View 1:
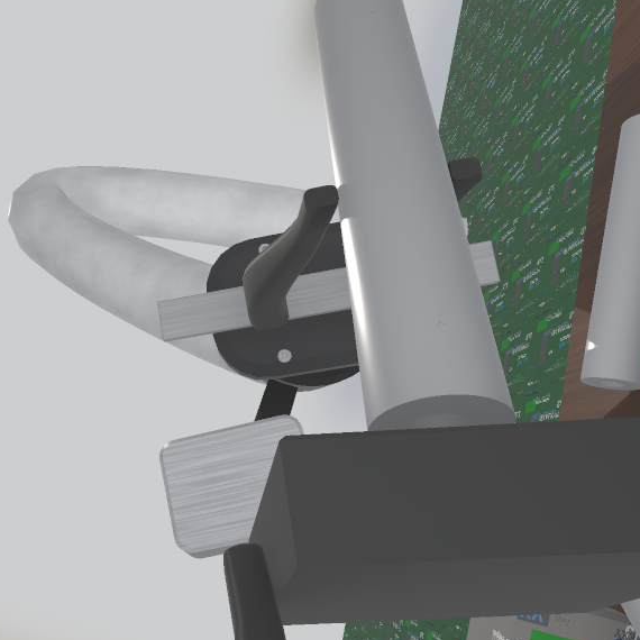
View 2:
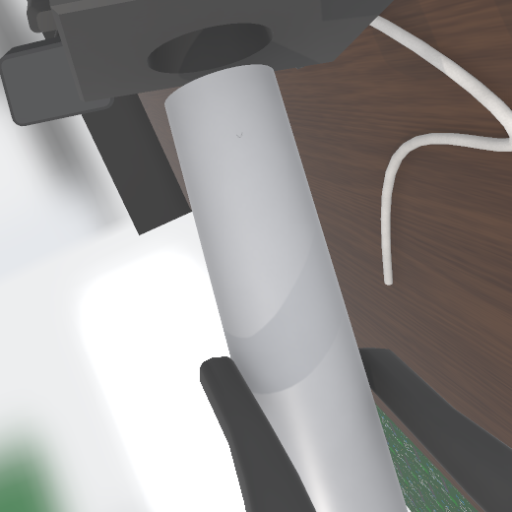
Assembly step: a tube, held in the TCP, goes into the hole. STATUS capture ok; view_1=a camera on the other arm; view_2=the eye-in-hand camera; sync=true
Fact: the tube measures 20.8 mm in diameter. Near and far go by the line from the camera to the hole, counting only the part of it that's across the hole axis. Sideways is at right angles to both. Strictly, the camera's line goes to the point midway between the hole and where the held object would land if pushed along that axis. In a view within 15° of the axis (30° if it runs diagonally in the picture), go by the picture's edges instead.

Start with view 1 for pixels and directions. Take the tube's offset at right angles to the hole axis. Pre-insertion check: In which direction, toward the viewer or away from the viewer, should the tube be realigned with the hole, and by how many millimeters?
Away from the viewer, 1.4 mm
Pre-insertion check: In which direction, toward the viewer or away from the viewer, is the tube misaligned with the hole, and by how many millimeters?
Toward the viewer, 1.4 mm
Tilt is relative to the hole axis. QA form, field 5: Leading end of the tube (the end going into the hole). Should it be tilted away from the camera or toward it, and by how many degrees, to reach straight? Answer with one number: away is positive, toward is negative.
5°
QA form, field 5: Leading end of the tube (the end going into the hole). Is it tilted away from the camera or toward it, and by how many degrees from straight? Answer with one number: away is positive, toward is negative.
-5°
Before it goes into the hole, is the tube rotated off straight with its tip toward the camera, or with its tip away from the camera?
It's rotated with its tip toward the camera.
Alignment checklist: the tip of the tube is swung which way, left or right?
left
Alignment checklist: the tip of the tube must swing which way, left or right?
right
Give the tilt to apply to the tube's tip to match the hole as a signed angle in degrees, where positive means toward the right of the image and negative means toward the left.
+4°
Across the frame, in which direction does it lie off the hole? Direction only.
right
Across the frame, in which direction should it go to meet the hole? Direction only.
left
